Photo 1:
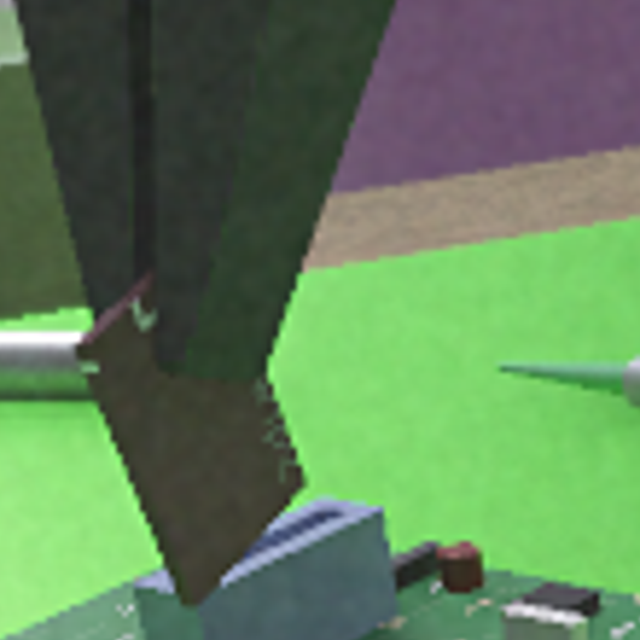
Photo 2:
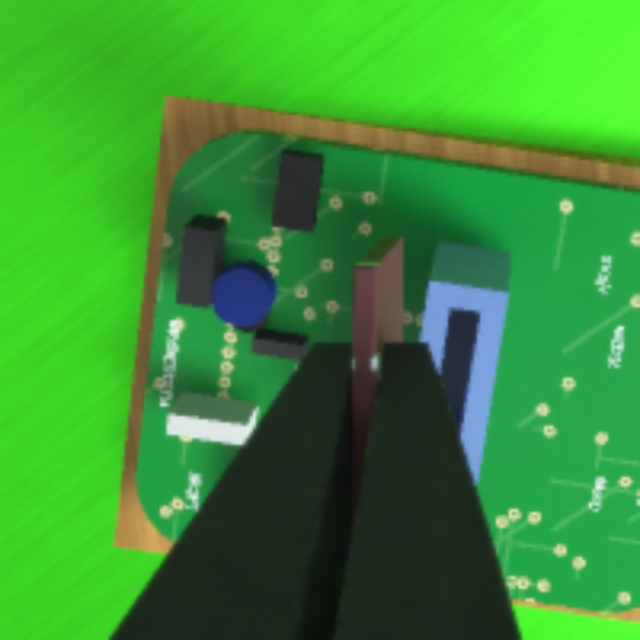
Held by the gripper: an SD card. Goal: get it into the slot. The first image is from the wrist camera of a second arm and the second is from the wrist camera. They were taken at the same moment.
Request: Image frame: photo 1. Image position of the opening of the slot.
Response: [262, 544]

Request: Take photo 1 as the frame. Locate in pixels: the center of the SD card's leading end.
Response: [246, 544]

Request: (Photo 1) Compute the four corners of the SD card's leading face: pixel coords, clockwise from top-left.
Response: [292, 484], [308, 485], [198, 609], [181, 607]

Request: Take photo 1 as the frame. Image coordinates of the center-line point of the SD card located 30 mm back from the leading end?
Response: [151, 300]

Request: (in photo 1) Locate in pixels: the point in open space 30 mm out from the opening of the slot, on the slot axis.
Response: [219, 285]

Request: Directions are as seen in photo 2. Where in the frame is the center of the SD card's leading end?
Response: [393, 340]

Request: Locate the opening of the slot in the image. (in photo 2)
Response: [449, 409]

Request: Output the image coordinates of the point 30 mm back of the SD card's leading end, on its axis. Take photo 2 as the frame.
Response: [365, 401]

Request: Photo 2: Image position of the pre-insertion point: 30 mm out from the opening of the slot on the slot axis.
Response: [427, 565]

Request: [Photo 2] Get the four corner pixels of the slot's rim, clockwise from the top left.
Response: [449, 307], [481, 312], [449, 508], [419, 504]

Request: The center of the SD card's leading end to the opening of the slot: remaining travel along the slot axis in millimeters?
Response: 4 mm

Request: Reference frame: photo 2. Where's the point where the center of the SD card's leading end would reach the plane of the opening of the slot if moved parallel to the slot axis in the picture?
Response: [398, 324]

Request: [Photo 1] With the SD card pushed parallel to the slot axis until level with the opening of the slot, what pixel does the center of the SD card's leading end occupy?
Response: [253, 582]

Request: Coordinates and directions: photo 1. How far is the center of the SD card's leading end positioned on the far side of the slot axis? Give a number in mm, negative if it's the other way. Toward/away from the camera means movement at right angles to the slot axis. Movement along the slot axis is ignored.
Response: -12

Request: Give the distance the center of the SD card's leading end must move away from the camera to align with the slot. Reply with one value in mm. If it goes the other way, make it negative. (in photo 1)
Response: 12

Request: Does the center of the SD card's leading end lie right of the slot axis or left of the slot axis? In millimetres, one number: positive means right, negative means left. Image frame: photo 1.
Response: -2

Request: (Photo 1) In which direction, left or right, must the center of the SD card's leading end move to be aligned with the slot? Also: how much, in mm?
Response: Right, 2 mm

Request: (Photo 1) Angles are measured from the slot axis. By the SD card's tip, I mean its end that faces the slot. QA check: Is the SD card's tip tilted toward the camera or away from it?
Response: The tip is tilted 11° away from the camera.

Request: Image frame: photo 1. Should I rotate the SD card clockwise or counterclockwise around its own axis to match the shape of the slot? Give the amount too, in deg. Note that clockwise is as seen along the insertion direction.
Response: Clockwise, 9 degrees

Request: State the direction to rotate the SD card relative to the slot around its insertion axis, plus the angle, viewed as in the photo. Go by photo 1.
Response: clockwise, 9°

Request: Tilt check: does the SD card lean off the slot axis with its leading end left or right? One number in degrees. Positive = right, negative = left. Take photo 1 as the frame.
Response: 10

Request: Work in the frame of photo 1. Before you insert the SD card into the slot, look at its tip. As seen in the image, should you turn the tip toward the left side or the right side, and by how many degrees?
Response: The left side, 10 degrees
